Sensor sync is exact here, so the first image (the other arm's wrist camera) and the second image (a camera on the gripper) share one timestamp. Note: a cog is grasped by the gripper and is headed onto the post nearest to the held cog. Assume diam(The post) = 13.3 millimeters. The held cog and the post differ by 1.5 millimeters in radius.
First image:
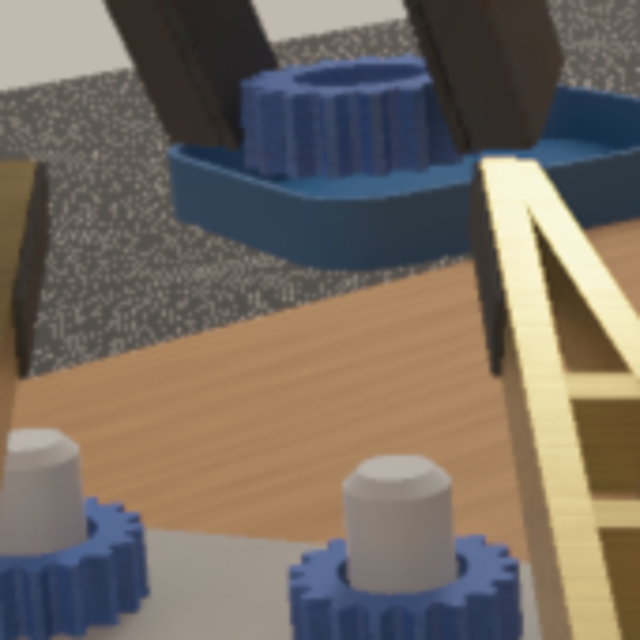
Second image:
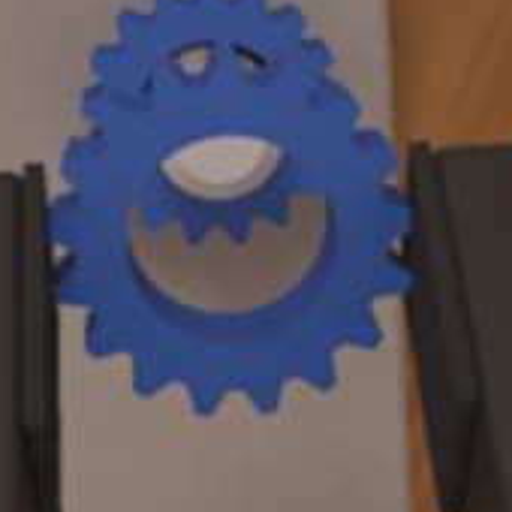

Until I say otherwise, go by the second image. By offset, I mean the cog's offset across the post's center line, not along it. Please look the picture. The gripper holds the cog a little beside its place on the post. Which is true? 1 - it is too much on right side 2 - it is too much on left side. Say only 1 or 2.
2
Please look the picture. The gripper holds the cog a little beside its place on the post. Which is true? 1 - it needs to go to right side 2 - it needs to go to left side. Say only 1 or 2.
1
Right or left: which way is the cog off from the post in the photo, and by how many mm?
Left, 1 mm
